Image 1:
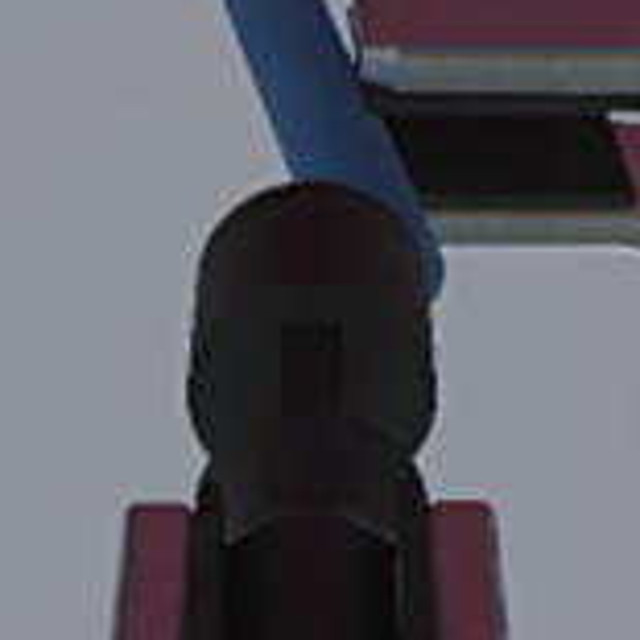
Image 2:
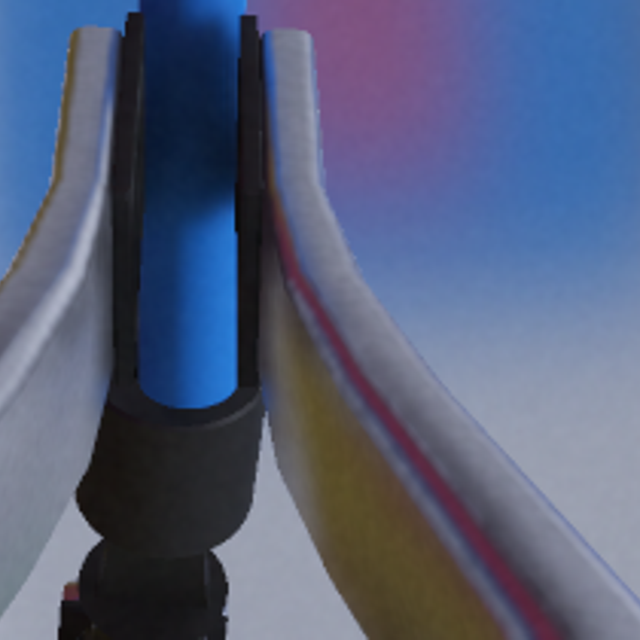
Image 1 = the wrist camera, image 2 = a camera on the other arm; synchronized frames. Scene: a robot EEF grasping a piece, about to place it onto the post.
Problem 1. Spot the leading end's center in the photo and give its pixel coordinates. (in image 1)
[312, 284]
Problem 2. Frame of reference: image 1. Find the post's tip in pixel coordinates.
[390, 277]
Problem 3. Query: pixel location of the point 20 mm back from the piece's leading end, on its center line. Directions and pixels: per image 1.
[311, 452]
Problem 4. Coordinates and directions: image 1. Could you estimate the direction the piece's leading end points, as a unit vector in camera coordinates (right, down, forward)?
[0.01, -0.50, 0.87]
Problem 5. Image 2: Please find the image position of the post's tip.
[188, 379]
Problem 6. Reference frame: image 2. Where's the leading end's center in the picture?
[176, 356]
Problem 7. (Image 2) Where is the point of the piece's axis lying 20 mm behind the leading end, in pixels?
[158, 536]
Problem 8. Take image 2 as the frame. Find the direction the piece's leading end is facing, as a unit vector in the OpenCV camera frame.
[0.08, -0.84, -0.53]
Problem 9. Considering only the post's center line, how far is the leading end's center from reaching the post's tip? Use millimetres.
1.7 mm
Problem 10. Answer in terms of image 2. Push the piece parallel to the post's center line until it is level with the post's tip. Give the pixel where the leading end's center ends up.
[176, 337]
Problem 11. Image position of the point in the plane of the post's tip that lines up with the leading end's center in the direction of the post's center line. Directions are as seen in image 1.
[307, 270]
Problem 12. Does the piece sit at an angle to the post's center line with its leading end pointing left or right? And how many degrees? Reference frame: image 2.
3.8° right
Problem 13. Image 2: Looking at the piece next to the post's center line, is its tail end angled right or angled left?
Left
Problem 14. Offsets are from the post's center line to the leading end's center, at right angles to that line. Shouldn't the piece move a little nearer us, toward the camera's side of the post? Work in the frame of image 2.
Yes
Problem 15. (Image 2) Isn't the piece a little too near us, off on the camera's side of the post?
No
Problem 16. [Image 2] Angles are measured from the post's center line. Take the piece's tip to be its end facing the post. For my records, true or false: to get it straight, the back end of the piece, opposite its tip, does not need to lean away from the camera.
True
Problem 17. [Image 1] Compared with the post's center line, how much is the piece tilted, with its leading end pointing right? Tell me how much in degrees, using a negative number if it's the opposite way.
9.1
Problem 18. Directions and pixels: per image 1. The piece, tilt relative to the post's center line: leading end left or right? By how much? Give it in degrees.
9.1° right
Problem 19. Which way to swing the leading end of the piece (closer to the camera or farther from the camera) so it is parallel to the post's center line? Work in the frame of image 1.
Closer
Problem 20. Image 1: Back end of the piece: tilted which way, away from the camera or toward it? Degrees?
Toward the camera, 7.9°
